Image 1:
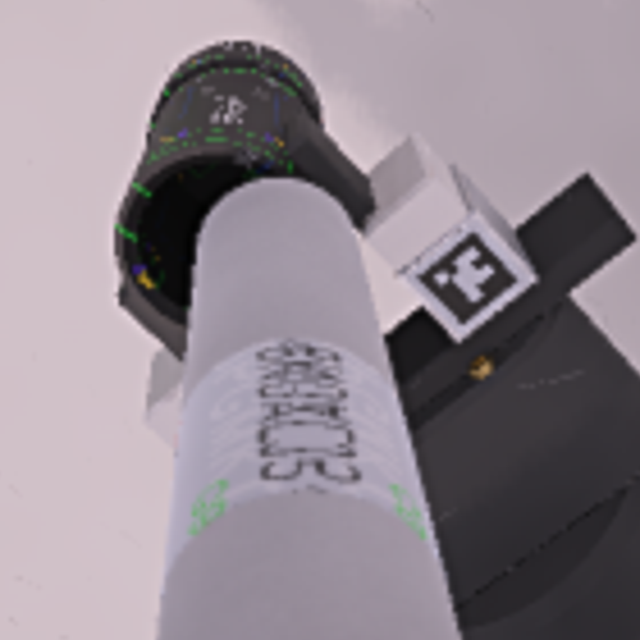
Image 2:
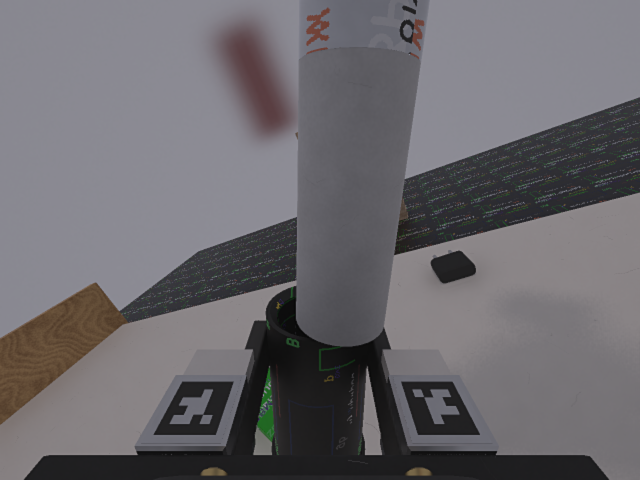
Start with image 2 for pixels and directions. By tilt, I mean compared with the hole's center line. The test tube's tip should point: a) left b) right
b

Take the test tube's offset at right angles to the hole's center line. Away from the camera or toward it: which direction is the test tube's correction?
Away from the camera.

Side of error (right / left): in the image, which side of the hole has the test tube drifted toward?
Right

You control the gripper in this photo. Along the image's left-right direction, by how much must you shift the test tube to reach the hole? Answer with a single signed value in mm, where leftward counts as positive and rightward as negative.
+6.6 mm
